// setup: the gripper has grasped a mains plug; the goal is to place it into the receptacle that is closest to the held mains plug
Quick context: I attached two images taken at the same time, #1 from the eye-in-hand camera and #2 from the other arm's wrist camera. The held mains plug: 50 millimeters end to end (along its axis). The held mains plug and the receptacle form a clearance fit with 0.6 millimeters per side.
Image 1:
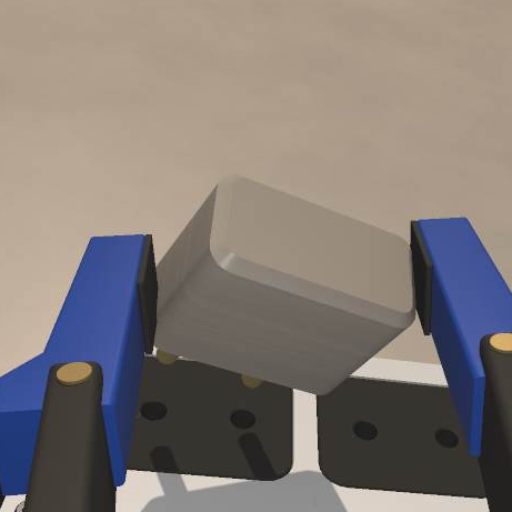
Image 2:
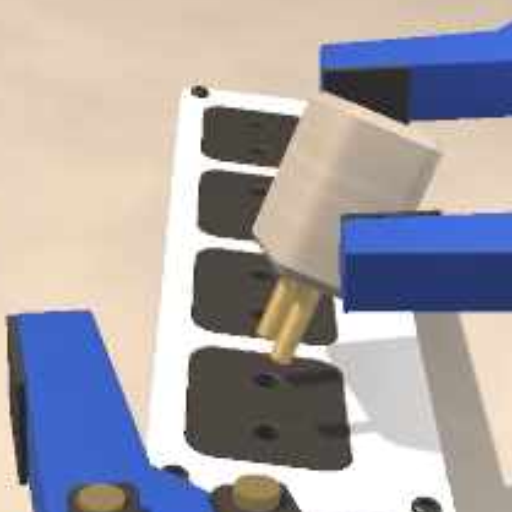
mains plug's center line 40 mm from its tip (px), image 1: (298,274)
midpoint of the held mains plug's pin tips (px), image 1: (208,367)
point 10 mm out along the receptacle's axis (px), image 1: (204,381)
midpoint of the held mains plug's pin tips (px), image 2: (271,349)
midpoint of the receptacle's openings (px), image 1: (199,413)
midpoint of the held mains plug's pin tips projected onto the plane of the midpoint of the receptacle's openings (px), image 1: (201,409)
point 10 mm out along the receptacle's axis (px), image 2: (275,363)
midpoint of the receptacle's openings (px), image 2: (267,404)
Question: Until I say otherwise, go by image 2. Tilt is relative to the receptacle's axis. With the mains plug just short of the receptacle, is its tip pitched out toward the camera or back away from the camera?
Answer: Out toward the camera
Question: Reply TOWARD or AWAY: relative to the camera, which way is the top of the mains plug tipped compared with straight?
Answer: AWAY
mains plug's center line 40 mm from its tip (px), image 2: (355,161)
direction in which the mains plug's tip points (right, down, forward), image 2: [-0.38, 0.90, 0.21]
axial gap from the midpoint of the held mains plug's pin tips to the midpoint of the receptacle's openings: 12.8 mm
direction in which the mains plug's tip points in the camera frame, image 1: [-0.53, 0.51, 0.68]
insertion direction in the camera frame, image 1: [-0.23, 0.78, 0.58]
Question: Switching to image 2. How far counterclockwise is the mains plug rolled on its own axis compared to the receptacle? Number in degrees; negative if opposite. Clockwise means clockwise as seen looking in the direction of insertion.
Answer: +1.8
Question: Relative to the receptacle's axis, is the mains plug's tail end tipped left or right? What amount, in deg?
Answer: right, 13.2°
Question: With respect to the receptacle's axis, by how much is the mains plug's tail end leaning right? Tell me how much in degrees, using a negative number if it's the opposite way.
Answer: +13.2
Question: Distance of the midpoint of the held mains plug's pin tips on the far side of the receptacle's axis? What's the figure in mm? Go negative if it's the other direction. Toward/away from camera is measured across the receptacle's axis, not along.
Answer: +0.3
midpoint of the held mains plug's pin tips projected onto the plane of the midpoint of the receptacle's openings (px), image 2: (261,402)
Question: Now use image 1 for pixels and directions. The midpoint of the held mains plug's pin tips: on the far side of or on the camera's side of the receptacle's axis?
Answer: far side
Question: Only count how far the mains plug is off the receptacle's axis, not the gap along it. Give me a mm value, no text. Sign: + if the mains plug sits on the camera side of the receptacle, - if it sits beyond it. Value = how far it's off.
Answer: -1.2
